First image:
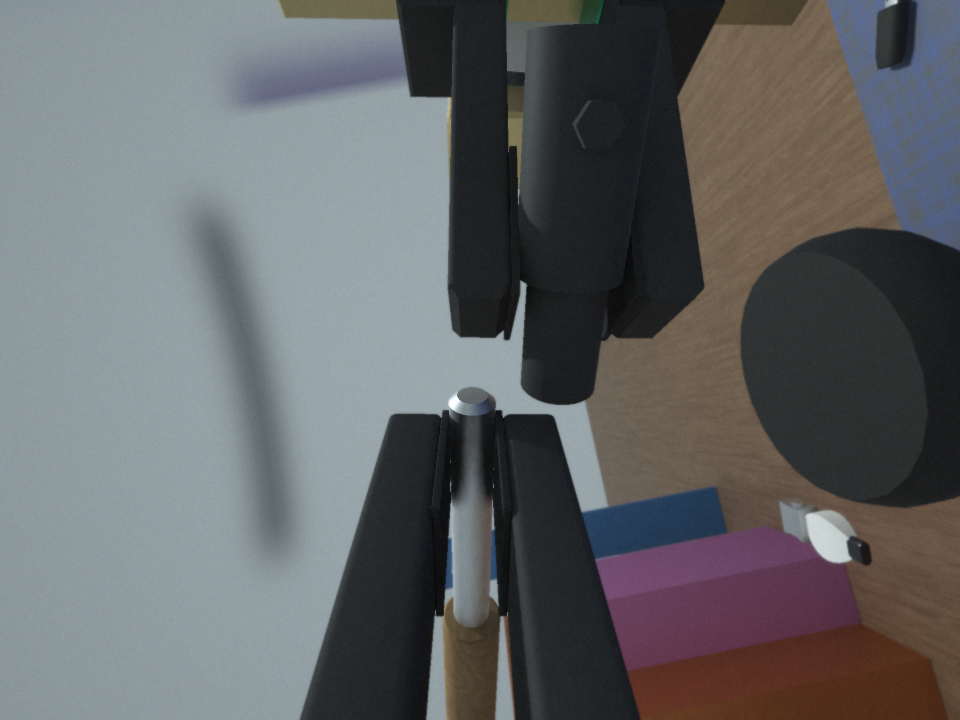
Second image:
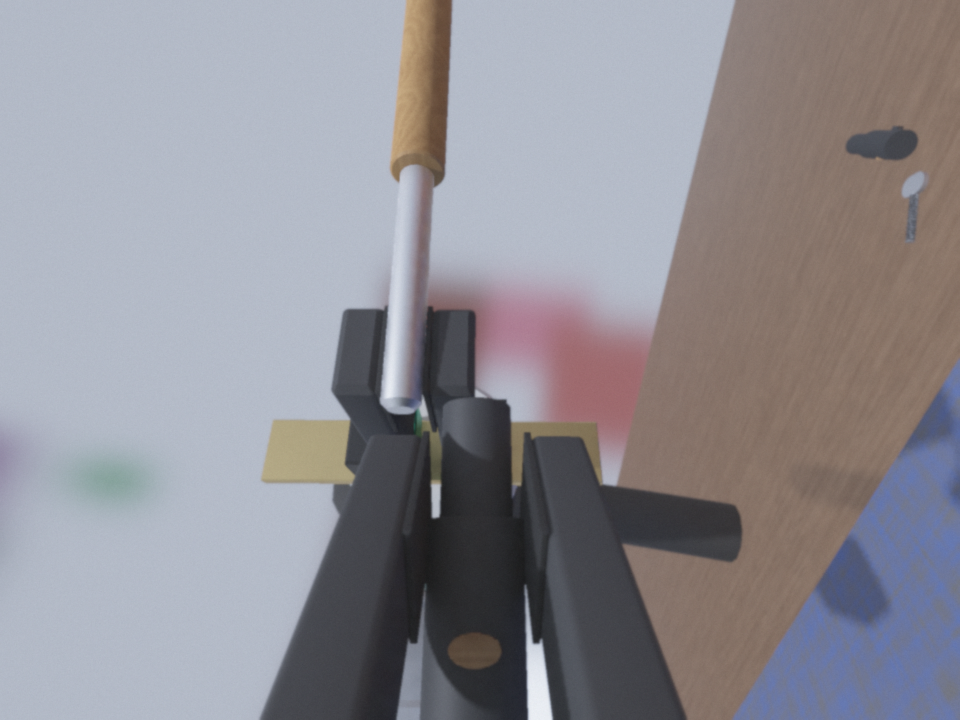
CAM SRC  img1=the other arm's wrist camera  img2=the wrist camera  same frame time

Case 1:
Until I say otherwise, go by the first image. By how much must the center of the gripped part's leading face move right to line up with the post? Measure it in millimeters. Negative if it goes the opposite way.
-16.1
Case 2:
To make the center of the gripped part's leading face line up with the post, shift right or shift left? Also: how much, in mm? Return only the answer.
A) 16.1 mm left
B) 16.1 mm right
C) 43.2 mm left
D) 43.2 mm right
A
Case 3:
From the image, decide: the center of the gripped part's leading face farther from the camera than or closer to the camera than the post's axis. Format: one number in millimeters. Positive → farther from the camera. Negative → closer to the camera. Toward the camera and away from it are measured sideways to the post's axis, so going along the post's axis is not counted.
5.1
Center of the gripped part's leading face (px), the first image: (556, 385)
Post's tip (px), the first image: (472, 395)
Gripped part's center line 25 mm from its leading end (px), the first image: (569, 261)
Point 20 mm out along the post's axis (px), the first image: (472, 296)
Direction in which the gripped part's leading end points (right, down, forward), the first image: [-0.01, 0.88, 0.48]
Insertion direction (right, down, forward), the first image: [-0.01, 0.88, 0.48]
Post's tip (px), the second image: (400, 410)
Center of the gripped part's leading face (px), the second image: (477, 407)
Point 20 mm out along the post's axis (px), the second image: (394, 505)
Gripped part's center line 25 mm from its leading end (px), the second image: (475, 532)
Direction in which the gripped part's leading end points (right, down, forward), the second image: [0.01, -0.92, 0.38]
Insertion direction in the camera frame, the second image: [0.01, -0.92, 0.38]
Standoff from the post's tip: 0.1 mm
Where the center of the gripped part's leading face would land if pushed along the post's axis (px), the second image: (477, 406)
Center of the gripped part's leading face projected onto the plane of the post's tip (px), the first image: (556, 386)
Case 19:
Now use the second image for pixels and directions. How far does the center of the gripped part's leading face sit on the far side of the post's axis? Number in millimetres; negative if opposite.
-4.7
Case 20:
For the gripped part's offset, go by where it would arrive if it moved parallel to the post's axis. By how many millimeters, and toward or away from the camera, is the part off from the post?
4.7 mm toward the camera.
